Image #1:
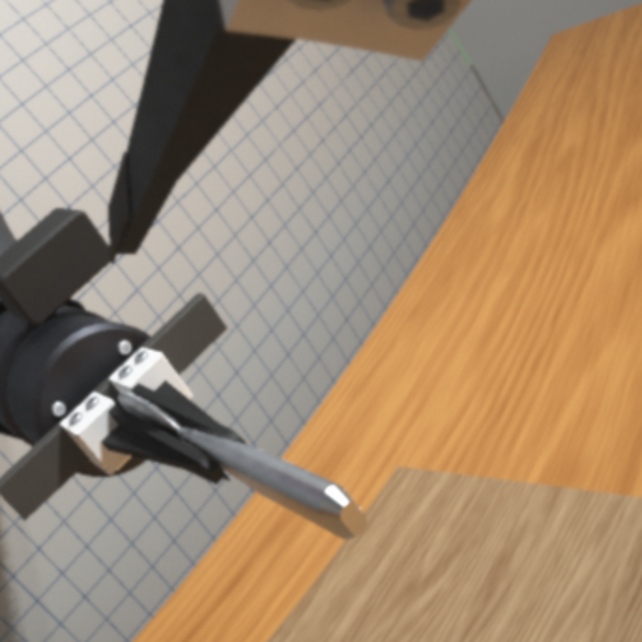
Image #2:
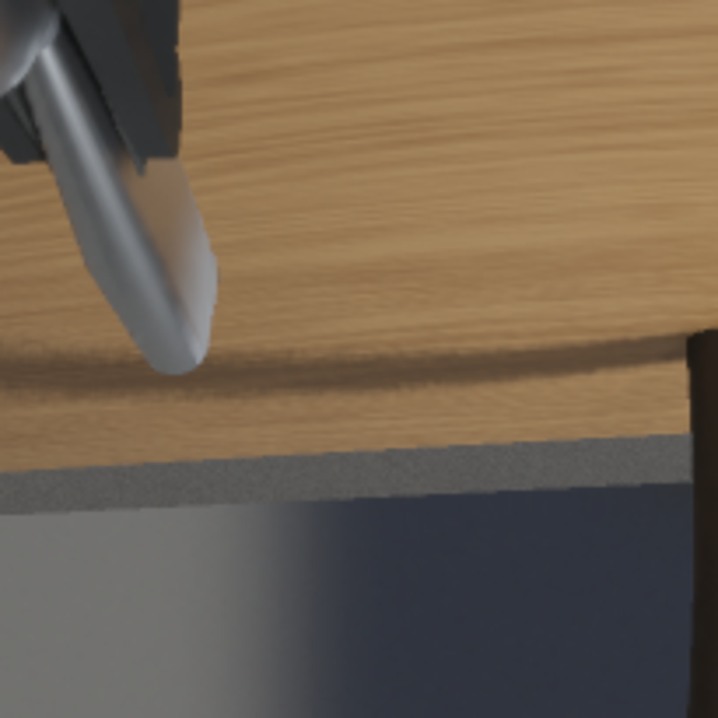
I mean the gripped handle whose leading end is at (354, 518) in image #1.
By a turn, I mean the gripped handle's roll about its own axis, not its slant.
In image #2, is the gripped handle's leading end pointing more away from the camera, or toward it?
away

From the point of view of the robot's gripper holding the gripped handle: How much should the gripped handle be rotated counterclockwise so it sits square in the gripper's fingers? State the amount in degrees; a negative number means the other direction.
+8

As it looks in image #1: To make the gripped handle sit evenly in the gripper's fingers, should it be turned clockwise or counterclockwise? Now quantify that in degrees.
clockwise, 8 degrees

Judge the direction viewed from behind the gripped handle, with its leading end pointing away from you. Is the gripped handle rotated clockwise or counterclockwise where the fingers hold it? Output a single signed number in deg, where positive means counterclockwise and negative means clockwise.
-8
